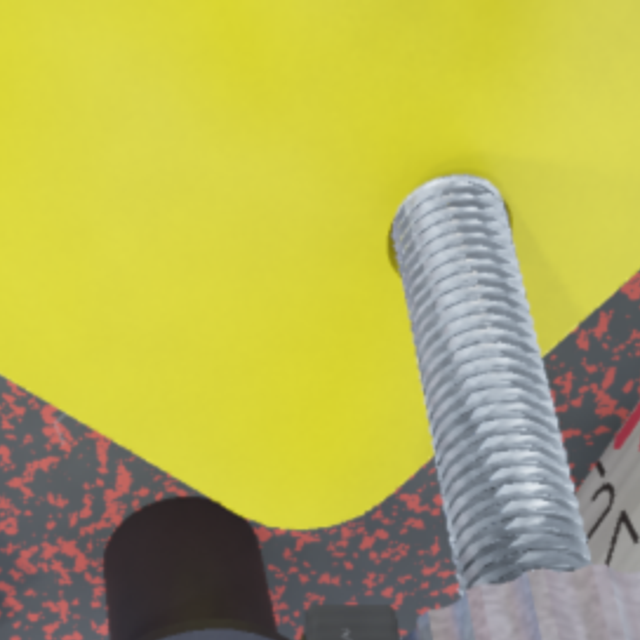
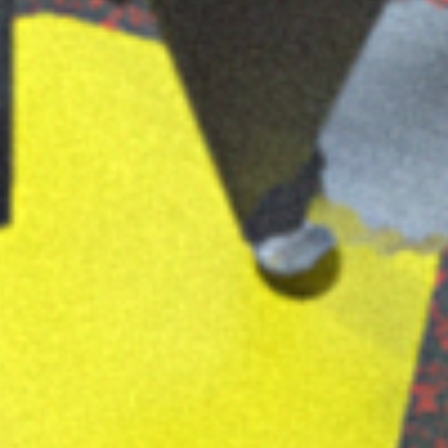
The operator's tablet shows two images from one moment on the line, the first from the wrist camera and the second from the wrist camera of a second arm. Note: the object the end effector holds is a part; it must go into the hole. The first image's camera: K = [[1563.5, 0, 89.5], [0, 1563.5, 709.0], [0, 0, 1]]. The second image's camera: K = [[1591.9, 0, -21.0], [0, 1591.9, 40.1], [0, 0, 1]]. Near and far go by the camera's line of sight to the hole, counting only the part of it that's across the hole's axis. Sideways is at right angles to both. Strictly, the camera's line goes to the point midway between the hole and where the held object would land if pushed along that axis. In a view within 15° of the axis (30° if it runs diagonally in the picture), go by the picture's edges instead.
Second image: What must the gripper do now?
Swing the part's rear end 8 degrees to the left and 8 degrees further from the camera, pivoting on its tip. Shift the part 3 mm to the right and 2 mm nearer to the camera. Then push it straight in.
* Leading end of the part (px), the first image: (447, 216)
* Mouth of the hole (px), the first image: (449, 237)
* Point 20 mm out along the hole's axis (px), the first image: (487, 366)
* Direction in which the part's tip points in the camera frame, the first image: [-0.03, -0.85, 0.52]
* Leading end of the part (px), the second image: (283, 234)
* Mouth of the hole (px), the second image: (297, 259)
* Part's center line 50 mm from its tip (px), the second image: (397, 131)
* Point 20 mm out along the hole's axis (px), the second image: (320, 196)
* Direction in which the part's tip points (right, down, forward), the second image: [-0.04, 0.32, 0.95]
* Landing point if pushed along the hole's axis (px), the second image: (281, 239)
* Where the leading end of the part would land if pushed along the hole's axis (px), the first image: (444, 206)
